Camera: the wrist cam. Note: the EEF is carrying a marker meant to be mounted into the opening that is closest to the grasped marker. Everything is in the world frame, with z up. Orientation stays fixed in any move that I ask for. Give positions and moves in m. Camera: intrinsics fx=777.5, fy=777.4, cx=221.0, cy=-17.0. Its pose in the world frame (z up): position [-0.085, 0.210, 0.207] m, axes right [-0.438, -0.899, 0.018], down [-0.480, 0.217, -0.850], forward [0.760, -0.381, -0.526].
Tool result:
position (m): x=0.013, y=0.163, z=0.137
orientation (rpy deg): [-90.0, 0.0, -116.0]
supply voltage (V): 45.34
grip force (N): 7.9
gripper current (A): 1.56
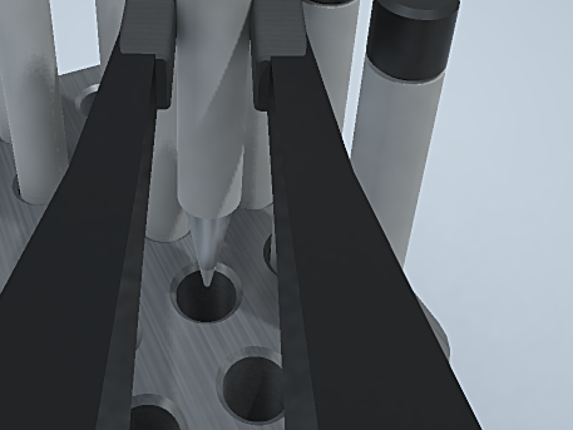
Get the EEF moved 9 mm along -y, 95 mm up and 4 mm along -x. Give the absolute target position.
x=0.009, y=0.154, z=0.232
